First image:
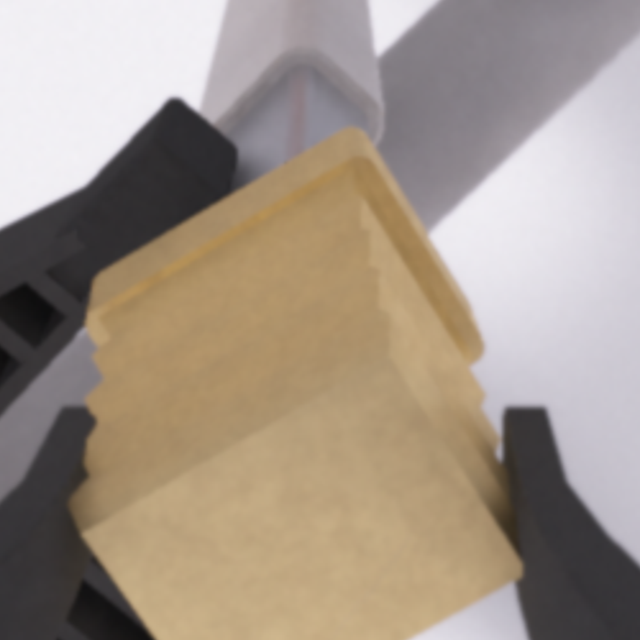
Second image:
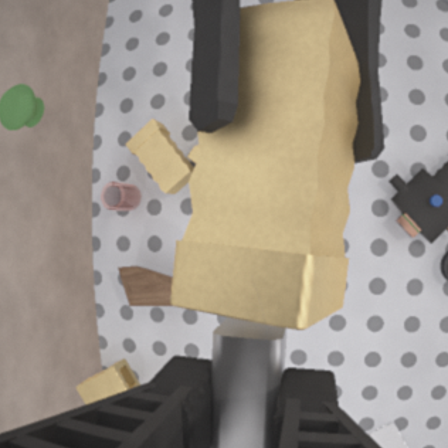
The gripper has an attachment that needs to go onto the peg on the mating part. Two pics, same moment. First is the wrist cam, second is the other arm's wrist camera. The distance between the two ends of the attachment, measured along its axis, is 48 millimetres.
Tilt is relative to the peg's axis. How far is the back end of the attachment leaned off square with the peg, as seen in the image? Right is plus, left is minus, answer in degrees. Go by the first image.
3°

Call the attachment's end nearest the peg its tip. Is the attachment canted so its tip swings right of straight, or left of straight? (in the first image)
Left

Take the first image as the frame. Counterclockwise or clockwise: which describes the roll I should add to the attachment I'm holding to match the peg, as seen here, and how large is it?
Counterclockwise, 16°.

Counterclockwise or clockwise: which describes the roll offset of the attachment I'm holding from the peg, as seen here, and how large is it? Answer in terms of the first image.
Clockwise, 16°.

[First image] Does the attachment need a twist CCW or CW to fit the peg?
It needs a 16° twist CCW.

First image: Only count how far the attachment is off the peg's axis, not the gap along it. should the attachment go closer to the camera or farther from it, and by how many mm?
closer to the camera, 2.3 mm

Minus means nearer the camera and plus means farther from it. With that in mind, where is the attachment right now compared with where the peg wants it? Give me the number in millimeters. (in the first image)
+2.3 mm

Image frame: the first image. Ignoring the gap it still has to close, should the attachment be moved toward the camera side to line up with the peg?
Yes

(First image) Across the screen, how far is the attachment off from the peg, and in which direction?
0.9 mm to the right

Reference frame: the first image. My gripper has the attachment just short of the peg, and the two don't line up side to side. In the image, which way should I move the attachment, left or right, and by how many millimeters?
Left, 0.9 mm

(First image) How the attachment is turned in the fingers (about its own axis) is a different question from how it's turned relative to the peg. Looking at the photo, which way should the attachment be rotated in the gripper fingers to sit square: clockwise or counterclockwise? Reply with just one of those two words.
clockwise

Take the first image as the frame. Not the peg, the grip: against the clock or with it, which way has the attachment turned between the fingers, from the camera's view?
against
